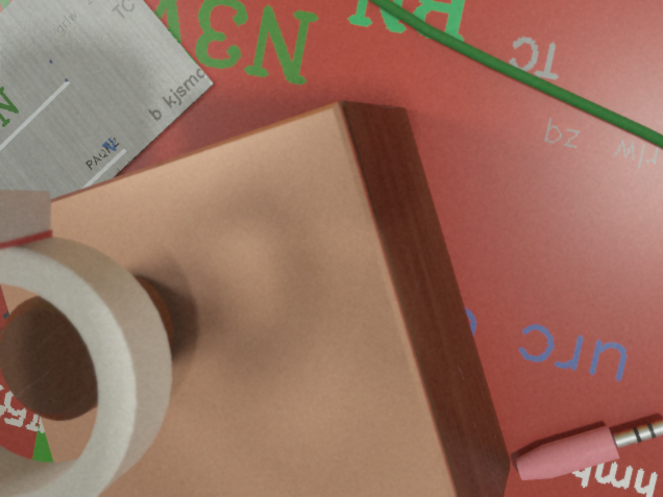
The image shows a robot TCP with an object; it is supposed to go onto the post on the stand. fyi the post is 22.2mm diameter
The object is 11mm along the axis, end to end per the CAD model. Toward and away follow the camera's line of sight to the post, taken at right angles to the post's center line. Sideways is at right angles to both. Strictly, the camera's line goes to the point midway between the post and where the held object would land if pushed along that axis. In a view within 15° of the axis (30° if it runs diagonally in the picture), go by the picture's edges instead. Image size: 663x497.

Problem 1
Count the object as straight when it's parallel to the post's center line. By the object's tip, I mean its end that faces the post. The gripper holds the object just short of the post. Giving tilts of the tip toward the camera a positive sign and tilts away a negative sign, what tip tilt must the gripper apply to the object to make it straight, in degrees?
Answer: +8.5°
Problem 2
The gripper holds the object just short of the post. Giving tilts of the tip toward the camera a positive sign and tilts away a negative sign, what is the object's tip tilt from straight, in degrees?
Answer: -8.5°
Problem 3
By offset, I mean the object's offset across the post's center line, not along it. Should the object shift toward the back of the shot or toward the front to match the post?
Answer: Toward the back
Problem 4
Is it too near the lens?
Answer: Yes
